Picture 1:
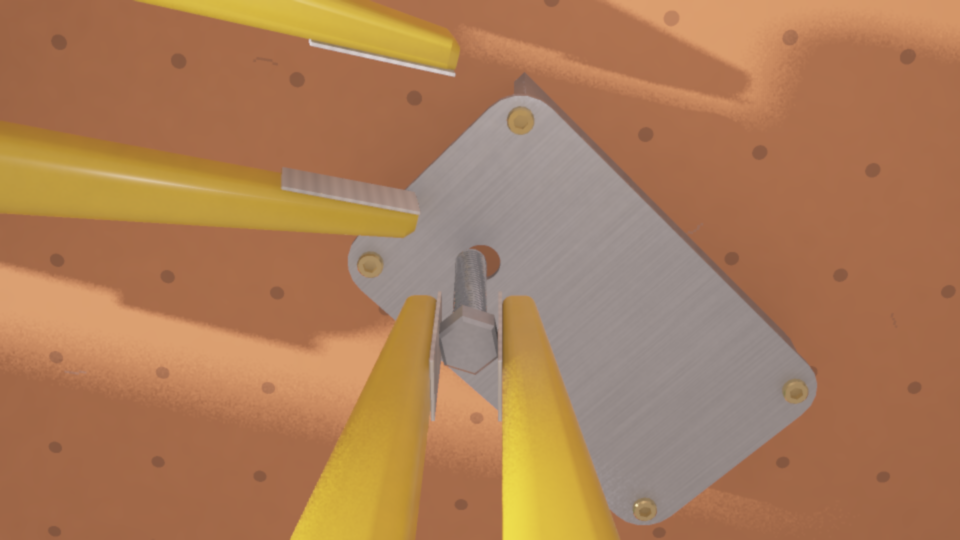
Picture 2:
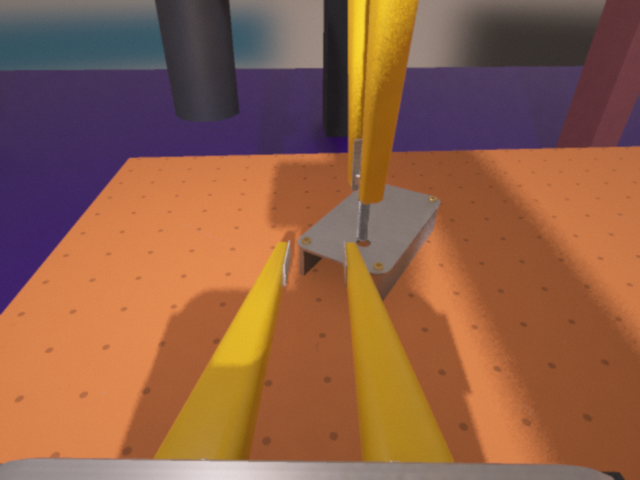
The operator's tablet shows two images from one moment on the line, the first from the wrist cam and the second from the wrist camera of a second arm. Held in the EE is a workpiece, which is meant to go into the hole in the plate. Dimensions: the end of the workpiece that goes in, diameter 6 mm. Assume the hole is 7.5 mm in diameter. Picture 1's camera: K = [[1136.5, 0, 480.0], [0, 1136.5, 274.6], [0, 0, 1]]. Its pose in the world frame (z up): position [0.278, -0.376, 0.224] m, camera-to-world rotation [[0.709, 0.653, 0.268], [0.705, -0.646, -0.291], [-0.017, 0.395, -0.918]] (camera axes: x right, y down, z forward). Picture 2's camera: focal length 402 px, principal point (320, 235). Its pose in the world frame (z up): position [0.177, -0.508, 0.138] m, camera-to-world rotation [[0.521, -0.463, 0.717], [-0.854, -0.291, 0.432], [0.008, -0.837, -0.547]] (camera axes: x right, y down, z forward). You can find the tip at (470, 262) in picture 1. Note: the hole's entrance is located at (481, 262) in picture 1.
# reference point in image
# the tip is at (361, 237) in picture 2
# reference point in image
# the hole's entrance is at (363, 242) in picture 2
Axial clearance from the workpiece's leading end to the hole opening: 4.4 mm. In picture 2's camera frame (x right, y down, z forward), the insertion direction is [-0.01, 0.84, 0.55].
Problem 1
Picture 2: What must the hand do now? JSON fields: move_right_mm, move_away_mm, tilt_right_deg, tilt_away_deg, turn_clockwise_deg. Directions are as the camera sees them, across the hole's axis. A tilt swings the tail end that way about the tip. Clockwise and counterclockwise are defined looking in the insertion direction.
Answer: {"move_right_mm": 1.1, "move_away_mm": 2.4, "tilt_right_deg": 0, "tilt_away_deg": -1, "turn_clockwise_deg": 0}
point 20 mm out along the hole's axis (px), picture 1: (479, 306)
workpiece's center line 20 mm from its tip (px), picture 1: (469, 307)
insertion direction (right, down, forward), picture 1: [0.02, -0.40, 0.92]
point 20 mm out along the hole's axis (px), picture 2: (366, 208)
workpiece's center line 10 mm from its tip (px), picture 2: (362, 220)
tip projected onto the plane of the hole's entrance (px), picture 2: (361, 245)
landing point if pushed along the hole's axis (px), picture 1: (471, 253)

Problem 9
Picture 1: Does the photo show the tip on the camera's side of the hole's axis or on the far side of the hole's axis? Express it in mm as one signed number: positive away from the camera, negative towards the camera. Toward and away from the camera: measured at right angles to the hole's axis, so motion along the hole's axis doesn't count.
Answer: -1.7

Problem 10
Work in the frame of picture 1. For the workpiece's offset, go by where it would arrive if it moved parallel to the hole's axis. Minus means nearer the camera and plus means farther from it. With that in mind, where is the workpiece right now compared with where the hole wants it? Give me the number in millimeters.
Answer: -1.7 mm
